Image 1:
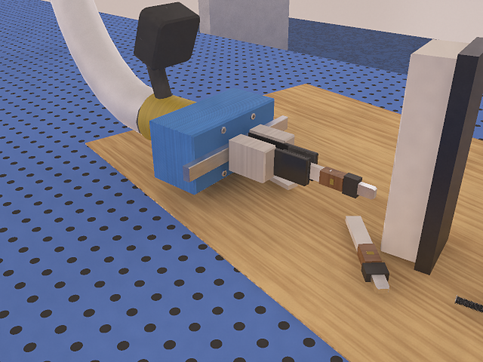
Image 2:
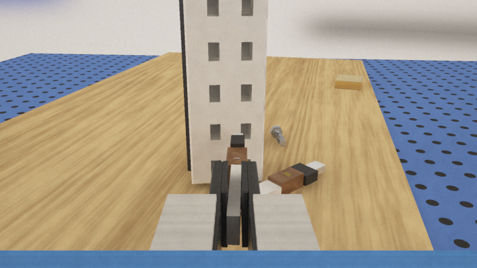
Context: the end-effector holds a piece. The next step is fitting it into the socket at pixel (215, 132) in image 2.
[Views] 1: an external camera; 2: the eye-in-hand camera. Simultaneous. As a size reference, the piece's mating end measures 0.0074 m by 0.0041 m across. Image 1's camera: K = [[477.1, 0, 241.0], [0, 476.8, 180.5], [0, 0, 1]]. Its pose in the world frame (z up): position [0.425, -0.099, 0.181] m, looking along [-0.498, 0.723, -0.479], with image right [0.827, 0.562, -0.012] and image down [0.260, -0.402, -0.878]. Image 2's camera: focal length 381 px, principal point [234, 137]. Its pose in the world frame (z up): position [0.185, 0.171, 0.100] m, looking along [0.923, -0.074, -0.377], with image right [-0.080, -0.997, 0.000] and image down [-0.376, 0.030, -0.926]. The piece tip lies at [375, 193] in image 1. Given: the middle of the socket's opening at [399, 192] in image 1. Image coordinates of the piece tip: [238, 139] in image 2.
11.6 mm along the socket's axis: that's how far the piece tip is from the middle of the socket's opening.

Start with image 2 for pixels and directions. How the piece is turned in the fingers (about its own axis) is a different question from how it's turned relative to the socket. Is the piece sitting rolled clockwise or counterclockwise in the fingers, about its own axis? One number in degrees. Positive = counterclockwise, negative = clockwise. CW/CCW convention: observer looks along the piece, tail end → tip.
0

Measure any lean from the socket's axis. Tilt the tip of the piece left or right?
Left

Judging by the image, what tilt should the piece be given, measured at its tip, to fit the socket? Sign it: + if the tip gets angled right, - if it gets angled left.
-6°

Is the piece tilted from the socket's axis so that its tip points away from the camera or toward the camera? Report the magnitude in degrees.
2 deg away

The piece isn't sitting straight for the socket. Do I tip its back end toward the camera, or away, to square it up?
Away
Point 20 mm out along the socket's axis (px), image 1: [368, 184]
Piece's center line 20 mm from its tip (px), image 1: [346, 183]
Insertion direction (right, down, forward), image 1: [0.83, 0.26, -0.50]
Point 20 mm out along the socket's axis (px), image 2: [217, 148]
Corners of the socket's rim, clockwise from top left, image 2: [210, 124], [220, 124], [220, 140], [210, 140]
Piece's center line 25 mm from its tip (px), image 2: [237, 162]
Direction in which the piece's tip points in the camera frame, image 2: [0.03, -0.37, 0.93]
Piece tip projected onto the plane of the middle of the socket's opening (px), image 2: [236, 130]
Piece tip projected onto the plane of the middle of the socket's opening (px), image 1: [393, 199]

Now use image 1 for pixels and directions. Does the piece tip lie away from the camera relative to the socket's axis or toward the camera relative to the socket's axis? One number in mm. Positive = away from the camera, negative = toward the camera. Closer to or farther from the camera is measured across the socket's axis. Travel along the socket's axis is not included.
-9.3

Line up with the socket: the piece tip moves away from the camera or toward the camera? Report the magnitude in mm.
9.3 mm away

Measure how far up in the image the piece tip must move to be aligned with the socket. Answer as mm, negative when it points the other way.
4.6

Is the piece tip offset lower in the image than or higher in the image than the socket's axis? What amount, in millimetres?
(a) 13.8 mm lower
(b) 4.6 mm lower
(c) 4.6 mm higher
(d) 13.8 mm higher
b
